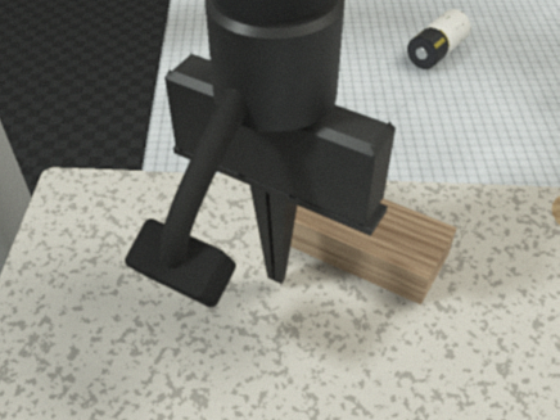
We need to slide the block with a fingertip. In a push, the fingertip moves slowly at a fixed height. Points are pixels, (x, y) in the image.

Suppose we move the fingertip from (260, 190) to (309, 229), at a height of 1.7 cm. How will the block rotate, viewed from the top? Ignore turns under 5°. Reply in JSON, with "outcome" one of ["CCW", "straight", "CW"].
{"outcome": "CCW"}
